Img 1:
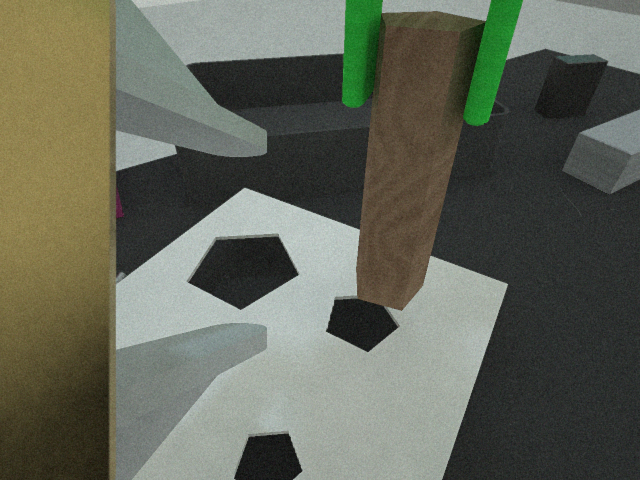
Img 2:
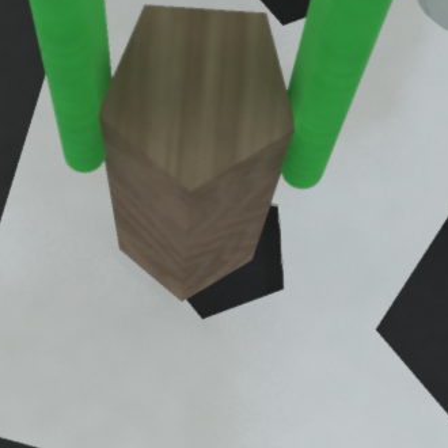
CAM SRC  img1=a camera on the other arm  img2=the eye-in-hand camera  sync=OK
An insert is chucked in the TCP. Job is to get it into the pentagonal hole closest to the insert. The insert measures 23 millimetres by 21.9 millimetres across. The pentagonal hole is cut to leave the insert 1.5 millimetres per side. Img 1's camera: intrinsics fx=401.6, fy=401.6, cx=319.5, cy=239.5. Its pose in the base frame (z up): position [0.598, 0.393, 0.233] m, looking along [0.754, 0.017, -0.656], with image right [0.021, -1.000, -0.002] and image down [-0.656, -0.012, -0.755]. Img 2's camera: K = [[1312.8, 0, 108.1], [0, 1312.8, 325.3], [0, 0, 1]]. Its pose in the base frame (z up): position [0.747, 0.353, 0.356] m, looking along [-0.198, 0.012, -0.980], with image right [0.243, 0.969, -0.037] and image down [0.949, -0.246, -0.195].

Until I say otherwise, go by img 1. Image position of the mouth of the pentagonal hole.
(361, 319)
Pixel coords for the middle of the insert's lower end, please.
(386, 284)
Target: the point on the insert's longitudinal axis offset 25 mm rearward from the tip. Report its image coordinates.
(396, 222)
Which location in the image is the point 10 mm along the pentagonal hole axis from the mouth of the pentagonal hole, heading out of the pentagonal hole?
(363, 300)
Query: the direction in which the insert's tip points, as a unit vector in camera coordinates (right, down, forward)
[-0.02, 0.79, 0.62]
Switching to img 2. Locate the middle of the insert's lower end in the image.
(187, 233)
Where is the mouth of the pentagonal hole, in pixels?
(221, 249)
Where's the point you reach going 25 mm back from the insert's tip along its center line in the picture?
(189, 199)
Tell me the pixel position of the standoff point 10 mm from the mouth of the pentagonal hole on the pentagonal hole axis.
(224, 235)
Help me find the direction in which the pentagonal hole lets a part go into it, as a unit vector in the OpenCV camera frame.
[0.04, 0.20, 0.98]
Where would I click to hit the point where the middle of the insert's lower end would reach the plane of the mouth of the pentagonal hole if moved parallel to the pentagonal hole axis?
(185, 259)
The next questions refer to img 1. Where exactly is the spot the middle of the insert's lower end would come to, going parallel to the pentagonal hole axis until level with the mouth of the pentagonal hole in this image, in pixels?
(380, 318)
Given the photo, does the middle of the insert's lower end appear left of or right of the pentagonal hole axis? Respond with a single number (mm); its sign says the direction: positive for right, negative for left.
7.0
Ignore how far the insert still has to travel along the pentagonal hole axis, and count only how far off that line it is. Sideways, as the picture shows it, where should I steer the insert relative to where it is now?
Further left
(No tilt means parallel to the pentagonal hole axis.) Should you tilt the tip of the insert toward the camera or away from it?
away
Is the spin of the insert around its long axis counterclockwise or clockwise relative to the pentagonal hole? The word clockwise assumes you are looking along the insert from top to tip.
counterclockwise
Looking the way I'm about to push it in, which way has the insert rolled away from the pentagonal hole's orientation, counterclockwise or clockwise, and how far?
Counterclockwise, 10.7°.
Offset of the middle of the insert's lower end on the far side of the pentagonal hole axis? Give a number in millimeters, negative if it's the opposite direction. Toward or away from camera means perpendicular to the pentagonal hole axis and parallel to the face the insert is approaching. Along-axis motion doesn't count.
1.4
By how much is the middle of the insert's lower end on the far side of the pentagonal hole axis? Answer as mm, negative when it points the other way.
1.4
